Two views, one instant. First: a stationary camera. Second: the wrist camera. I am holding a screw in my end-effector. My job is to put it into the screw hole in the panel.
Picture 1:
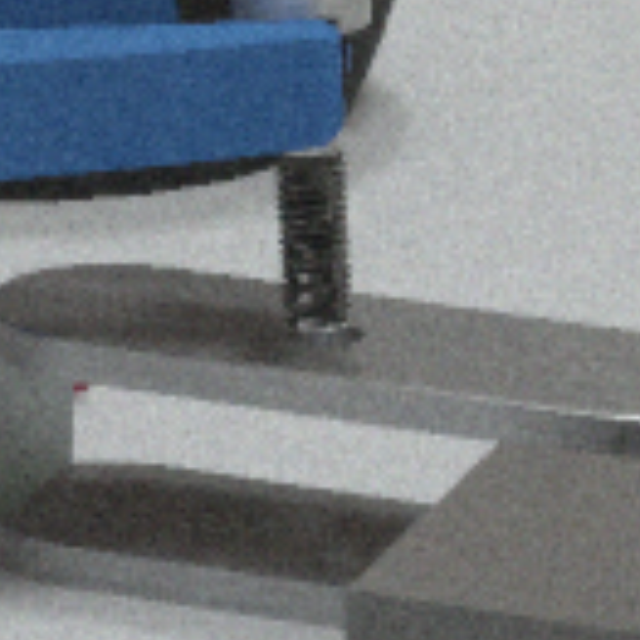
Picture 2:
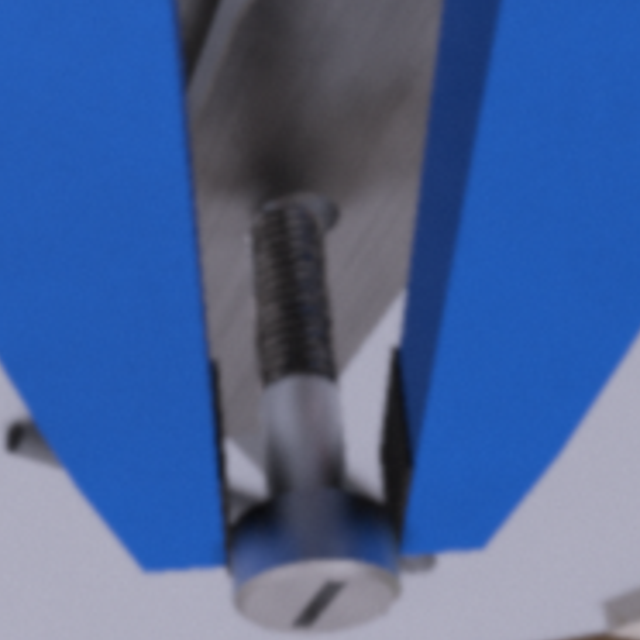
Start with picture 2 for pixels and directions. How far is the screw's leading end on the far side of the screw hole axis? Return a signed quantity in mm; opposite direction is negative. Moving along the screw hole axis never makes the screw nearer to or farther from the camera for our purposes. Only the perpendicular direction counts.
-0.8
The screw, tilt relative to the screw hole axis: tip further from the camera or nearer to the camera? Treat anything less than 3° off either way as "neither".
further
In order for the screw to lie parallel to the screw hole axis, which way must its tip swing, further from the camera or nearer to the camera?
nearer
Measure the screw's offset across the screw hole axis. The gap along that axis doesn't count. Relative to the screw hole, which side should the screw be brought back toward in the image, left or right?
Right
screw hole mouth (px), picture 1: (325, 333)
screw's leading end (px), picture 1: (318, 323)
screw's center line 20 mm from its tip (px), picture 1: (309, 148)
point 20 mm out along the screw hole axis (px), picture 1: (331, 159)
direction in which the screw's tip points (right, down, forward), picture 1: [0.04, 0.94, 0.33]
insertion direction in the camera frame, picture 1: [-0.04, 0.95, 0.32]
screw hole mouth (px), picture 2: (297, 218)
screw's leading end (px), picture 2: (284, 229)
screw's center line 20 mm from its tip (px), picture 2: (299, 395)
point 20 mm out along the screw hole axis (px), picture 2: (313, 392)
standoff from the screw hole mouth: 1.6 mm
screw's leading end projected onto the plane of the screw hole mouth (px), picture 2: (283, 215)
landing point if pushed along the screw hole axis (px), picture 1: (318, 337)
